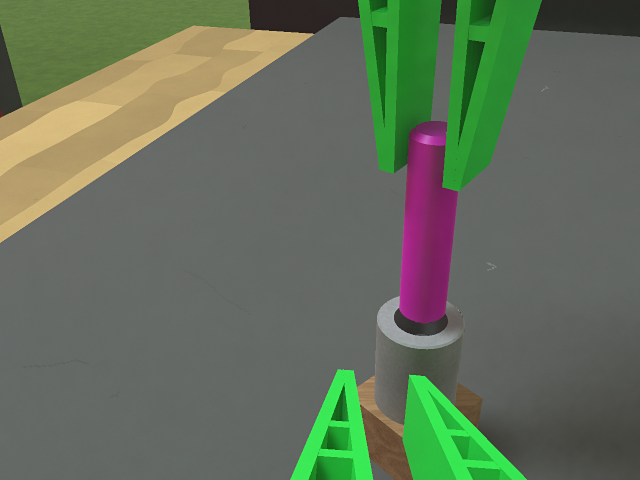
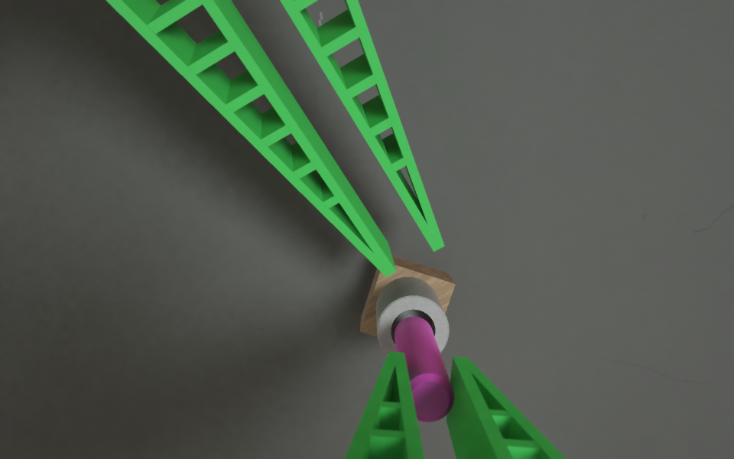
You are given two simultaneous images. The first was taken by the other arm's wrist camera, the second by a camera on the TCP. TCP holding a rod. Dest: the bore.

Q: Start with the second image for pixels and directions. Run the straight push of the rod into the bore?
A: Yes. It's lined up and straight, so push it straight in.
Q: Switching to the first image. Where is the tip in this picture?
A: (422, 312)
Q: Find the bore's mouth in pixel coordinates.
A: (420, 318)
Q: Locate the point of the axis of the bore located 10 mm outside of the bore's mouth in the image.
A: (423, 280)
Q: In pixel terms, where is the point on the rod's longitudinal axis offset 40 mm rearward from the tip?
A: (436, 135)
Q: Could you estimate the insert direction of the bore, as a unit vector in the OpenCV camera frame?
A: [0.02, 0.85, 0.53]
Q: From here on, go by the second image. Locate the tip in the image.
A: (413, 333)
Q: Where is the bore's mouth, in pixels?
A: (413, 331)
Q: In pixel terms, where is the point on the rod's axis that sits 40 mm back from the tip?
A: (428, 397)
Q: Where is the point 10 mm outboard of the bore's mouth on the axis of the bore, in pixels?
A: (416, 343)
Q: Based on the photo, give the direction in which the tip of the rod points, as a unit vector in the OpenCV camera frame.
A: [0.00, -0.13, 0.99]
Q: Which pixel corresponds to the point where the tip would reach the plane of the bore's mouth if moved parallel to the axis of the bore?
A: (412, 332)
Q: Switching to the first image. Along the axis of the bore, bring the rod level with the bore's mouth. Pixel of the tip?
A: (421, 318)
